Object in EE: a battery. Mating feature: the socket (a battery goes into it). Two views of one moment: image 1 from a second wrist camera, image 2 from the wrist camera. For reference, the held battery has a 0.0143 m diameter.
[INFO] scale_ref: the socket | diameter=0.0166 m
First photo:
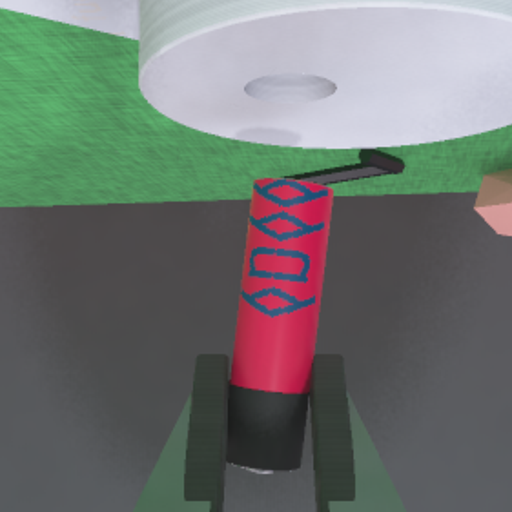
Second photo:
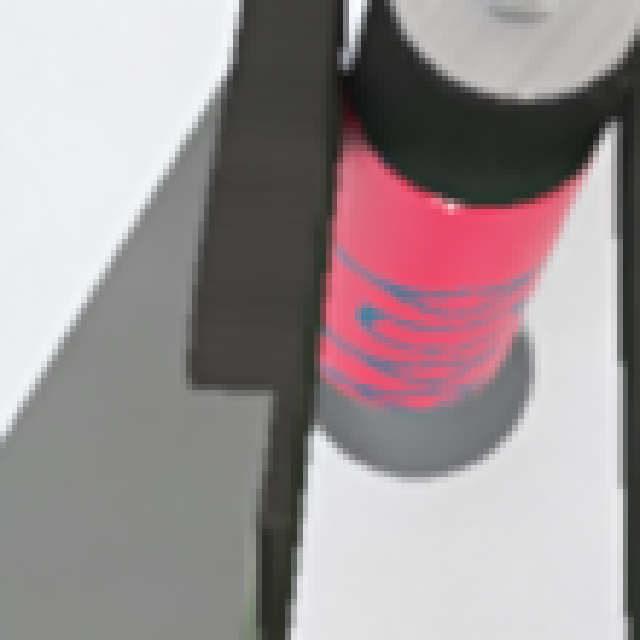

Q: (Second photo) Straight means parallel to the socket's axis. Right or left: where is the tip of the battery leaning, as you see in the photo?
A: left

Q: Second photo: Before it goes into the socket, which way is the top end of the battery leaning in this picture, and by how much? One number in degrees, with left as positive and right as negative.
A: -7.1°

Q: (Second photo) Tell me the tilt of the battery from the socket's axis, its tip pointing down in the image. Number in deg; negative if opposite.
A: 4.8

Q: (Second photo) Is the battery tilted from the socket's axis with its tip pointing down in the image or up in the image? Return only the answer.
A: down

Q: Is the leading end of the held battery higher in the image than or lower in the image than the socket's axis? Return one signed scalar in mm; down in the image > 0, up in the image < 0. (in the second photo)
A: 0.4
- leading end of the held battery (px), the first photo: (293, 184)
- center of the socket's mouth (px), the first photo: (290, 89)
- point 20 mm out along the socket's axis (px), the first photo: (290, 199)
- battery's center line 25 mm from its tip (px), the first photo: (277, 324)
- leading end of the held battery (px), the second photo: (404, 304)
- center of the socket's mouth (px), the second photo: (415, 360)
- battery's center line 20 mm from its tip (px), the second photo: (443, 193)
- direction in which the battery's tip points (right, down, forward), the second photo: [-0.05, 0.45, 0.89]
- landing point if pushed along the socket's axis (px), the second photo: (406, 365)
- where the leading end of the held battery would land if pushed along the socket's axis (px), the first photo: (293, 88)

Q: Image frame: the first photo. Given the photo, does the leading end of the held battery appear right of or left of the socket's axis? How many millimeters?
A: 0.6 mm right
